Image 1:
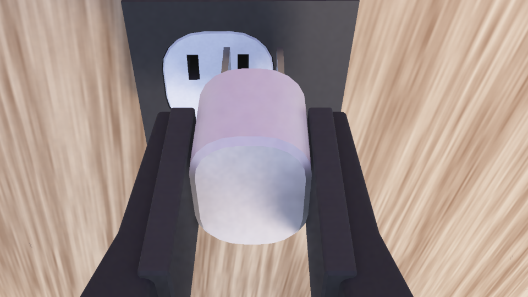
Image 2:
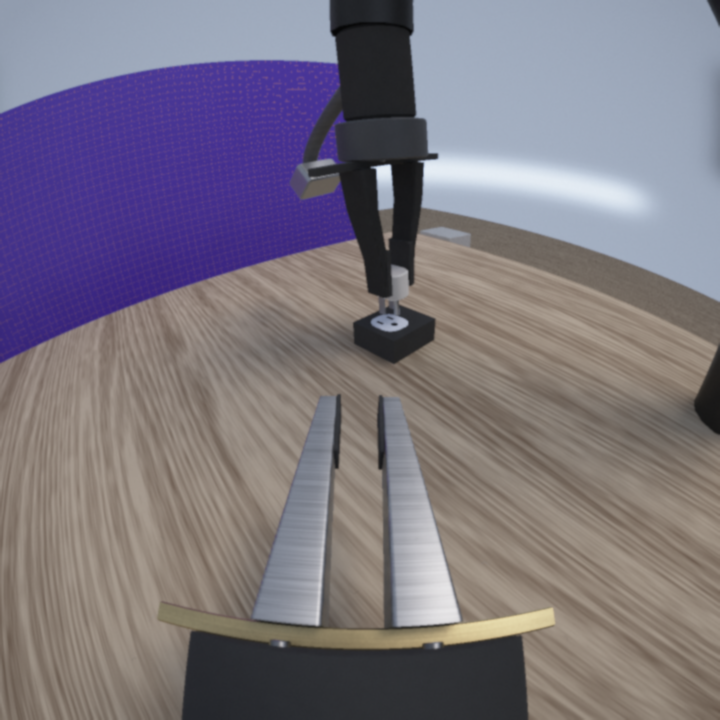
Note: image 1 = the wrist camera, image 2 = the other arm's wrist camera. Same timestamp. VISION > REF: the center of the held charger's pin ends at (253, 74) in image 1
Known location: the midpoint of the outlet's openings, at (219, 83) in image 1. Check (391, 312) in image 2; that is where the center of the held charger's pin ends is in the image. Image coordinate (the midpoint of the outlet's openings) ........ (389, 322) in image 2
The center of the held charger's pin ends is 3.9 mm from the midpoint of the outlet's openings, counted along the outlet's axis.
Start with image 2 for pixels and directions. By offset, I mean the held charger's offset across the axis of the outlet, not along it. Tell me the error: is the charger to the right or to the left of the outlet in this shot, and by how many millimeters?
To the right, 2.0 millimeters
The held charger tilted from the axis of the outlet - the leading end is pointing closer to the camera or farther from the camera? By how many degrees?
farther, 2°
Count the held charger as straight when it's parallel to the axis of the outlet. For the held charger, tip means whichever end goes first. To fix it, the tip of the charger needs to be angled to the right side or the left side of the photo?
It needs to be angled to the left side.
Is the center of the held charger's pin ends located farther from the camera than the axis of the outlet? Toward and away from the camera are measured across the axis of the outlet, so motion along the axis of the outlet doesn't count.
yes
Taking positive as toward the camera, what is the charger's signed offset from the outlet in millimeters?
-10.3 mm
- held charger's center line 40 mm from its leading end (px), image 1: (251, 195)
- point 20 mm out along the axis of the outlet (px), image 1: (218, 134)
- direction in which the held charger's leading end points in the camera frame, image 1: [0.00, -0.69, 0.72]
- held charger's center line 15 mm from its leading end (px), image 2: (390, 297)
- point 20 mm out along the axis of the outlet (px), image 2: (389, 301)
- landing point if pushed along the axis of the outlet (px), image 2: (391, 316)
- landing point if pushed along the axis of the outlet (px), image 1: (253, 65)
